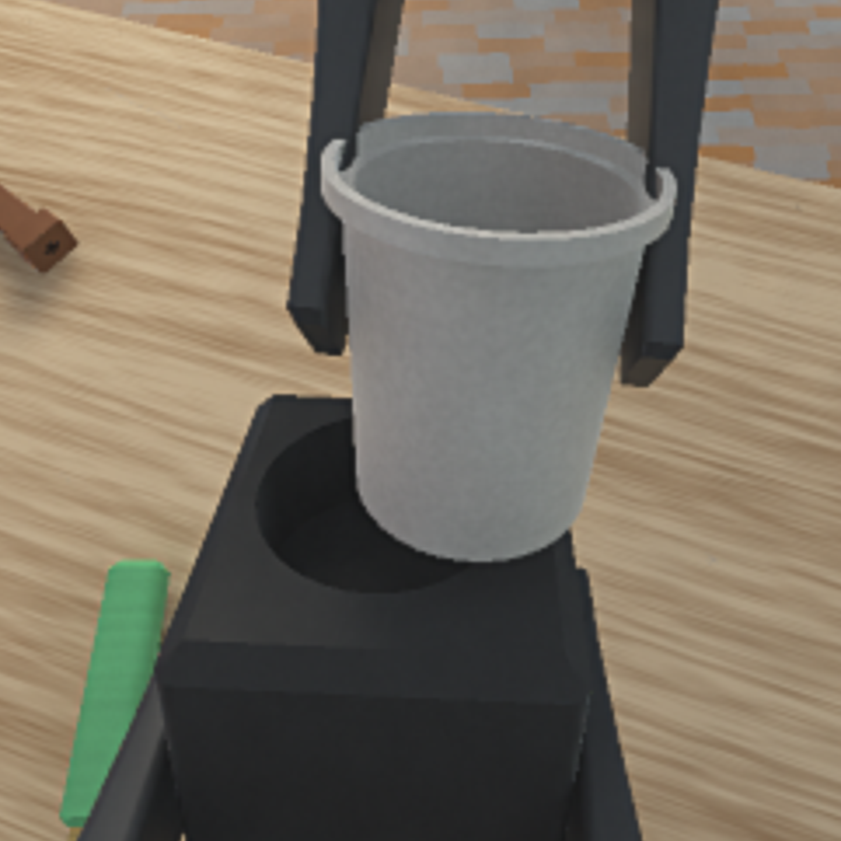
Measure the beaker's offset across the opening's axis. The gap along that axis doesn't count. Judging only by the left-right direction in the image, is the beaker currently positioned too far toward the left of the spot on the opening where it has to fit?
No
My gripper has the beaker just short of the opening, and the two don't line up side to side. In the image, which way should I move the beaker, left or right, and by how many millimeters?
Left, 8.7 mm
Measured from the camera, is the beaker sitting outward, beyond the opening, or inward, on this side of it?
Inward
